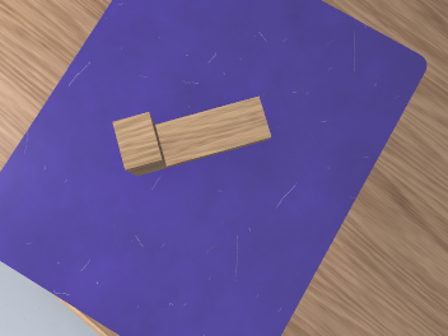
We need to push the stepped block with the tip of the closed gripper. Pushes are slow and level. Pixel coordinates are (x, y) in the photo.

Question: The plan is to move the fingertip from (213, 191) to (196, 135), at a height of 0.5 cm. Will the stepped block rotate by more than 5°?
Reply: Yes
